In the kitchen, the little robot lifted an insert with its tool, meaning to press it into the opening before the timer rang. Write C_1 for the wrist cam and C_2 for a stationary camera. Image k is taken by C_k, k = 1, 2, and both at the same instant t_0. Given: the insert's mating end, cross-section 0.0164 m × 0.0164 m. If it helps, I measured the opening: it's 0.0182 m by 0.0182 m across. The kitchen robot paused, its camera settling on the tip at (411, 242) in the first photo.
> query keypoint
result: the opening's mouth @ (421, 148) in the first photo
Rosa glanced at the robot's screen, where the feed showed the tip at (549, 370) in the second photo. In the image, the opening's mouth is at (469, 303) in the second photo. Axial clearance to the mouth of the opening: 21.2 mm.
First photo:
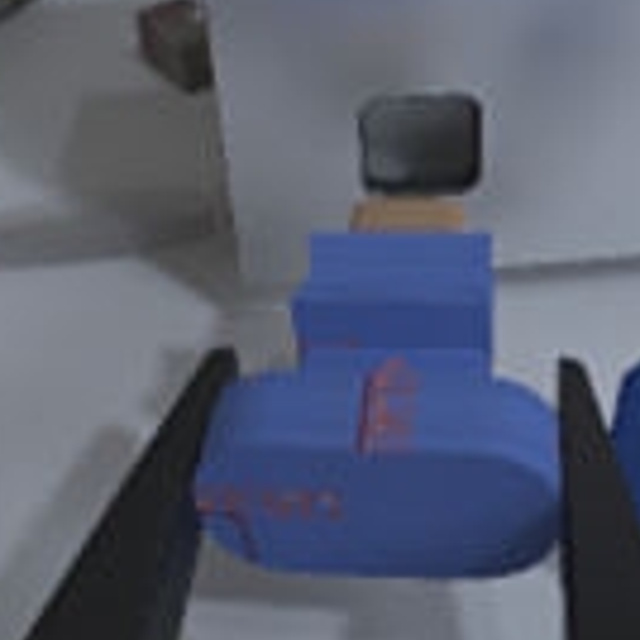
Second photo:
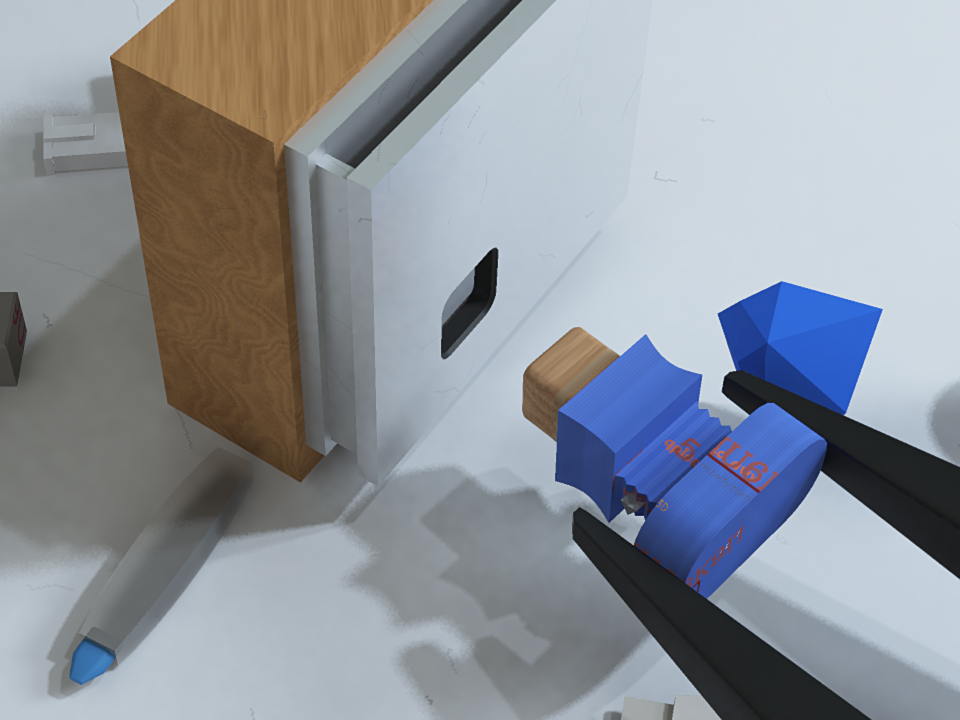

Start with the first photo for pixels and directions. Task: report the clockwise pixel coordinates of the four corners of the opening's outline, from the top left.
(362, 103), (478, 96), (476, 190), (367, 197)

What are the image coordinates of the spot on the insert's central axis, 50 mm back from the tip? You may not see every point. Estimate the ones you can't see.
(376, 510)

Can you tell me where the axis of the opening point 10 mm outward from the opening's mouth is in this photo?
(427, 184)

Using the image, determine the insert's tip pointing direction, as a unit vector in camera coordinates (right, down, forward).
[0.02, -0.52, 0.85]

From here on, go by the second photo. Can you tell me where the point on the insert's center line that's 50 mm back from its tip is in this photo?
(750, 521)

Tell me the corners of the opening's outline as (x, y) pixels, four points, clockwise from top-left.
(496, 245), (493, 303), (443, 361), (444, 303)

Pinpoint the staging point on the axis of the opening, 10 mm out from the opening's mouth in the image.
(511, 326)

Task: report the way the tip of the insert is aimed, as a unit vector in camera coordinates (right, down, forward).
[-0.72, -0.55, 0.42]

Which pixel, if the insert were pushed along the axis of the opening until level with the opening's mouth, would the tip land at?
(459, 321)

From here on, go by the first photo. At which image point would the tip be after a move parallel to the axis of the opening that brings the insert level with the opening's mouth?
(400, 160)

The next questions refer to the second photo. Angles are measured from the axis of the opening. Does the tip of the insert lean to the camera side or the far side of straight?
It leans to the far side, by 6°.

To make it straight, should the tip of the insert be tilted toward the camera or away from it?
The tip should be tilted 6° toward the camera.

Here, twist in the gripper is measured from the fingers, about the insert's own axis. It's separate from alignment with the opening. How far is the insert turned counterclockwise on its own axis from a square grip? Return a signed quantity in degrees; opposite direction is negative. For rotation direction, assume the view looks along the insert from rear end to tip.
1

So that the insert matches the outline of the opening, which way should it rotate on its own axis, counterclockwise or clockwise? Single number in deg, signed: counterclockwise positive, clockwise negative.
-2

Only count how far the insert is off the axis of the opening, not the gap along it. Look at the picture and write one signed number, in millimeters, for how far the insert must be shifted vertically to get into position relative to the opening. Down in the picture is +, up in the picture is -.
-4.1 mm

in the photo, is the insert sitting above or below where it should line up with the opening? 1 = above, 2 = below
2

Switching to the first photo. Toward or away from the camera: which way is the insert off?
Away from the camera

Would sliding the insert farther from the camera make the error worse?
Yes

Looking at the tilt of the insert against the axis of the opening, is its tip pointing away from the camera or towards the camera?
Away

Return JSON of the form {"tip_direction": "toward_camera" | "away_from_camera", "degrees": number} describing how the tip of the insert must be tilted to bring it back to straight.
{"tip_direction": "toward_camera", "degrees": 2}

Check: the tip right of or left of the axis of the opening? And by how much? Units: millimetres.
Left, 3.7 mm
